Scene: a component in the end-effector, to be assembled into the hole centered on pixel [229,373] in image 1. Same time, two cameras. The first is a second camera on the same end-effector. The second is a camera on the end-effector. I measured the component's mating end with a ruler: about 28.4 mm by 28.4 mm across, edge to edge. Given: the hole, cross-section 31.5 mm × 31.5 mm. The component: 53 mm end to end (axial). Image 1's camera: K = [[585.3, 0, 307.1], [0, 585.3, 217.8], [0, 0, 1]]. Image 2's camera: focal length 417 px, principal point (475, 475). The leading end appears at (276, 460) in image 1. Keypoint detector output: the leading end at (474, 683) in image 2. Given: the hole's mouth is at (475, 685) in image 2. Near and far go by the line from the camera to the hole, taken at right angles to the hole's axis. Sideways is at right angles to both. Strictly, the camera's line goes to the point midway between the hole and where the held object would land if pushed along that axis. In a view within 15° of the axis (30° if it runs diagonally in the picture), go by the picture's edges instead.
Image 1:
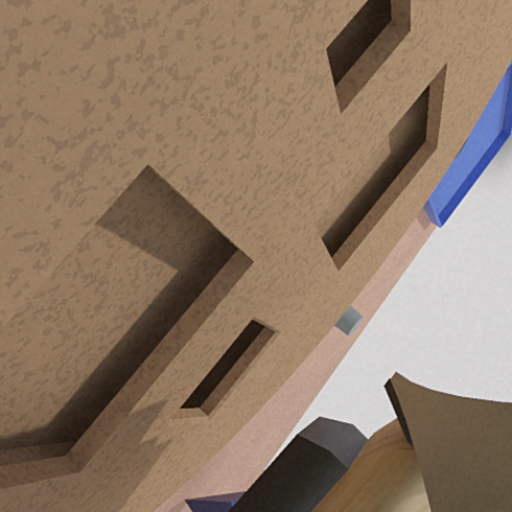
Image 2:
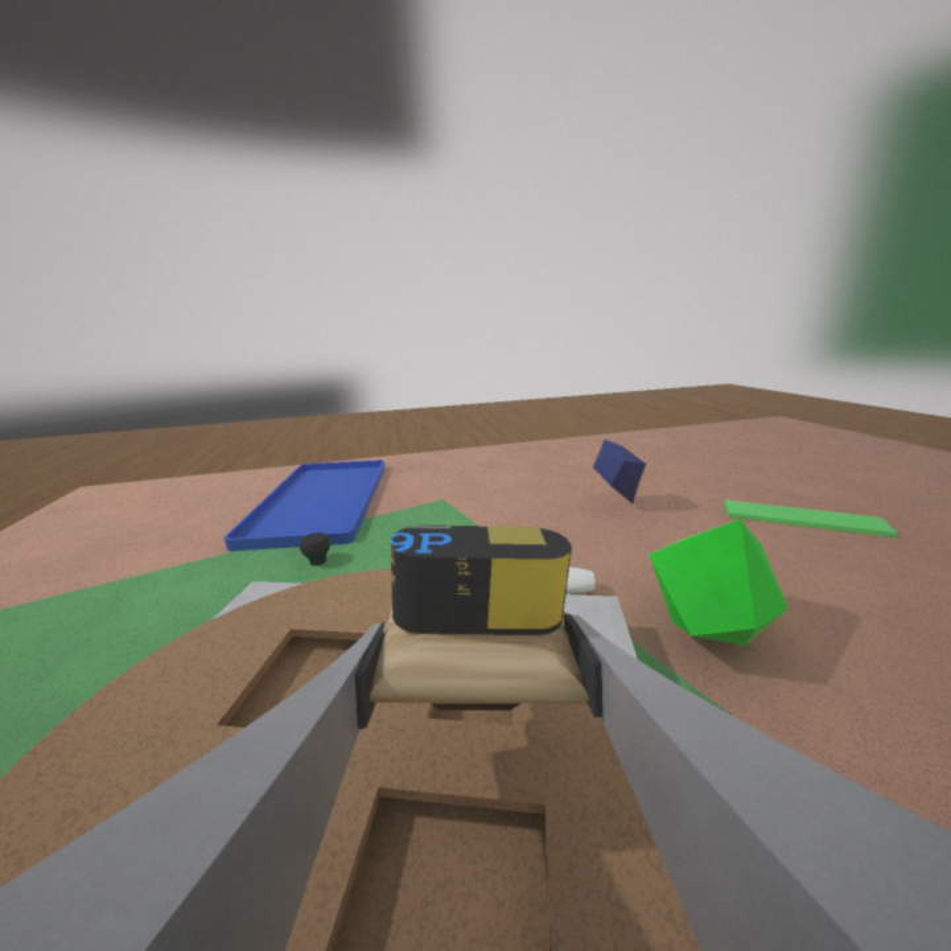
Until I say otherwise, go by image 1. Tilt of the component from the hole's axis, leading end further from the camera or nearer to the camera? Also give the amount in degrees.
Nearer, 3°

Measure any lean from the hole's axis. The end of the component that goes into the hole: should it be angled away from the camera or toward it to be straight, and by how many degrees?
Away from the camera, 3°

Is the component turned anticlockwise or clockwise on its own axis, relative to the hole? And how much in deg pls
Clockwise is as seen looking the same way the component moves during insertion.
Anticlockwise, 9°

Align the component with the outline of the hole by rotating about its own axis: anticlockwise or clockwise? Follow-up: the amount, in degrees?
Clockwise, 9°

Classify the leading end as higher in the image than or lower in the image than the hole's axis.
Lower

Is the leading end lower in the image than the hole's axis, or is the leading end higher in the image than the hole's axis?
Lower

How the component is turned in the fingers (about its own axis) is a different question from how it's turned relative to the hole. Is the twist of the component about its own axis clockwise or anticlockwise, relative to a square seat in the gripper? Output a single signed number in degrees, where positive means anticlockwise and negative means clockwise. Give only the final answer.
1

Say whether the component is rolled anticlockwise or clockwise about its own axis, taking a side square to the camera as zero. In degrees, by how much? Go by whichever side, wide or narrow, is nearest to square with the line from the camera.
Anticlockwise, 21°

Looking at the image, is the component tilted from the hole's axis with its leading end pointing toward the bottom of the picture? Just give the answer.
No

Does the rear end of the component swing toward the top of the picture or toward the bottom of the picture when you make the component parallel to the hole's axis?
Up

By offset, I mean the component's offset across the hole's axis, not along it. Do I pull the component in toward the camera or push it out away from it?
Push it out away from the camera, 23.3 mm.

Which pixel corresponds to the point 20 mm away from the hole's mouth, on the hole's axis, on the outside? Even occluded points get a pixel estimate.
(284, 423)

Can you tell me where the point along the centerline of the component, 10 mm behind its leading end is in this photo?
(309, 495)

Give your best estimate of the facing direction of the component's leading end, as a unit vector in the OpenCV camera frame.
[-0.72, -0.64, 0.28]

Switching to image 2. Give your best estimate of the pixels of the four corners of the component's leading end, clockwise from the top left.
(443, 659), (502, 660), (509, 710), (440, 710)

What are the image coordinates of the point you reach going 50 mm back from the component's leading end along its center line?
(481, 550)

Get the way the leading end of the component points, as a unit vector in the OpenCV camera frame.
[-0.04, 0.95, 0.31]

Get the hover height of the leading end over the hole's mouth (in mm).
26.8 mm

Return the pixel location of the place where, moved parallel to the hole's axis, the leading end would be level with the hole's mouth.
(476, 741)

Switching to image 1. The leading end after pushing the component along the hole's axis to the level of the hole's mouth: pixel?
(190, 379)

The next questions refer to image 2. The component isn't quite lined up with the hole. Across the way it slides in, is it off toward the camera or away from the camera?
toward

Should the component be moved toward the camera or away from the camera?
away from the camera

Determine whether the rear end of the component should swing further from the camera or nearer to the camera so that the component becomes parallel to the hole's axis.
Nearer
